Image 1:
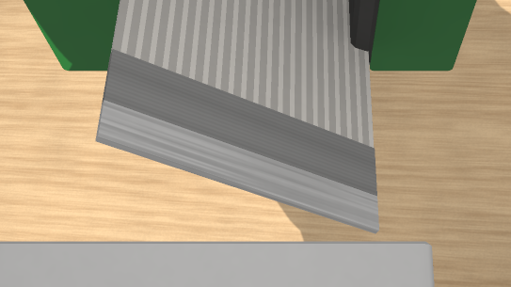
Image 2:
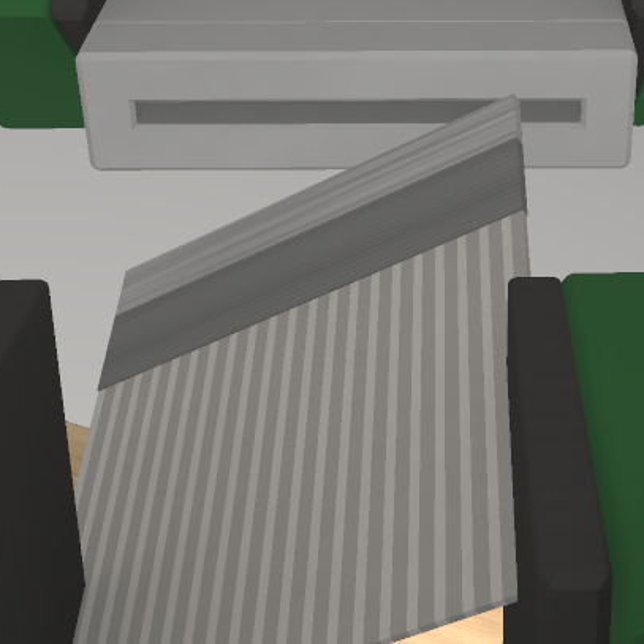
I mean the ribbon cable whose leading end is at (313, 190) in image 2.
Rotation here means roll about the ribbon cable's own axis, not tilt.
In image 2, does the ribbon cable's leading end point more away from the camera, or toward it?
away
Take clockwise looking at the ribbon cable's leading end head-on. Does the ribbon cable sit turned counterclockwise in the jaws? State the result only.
no
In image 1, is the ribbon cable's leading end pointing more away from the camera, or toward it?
toward
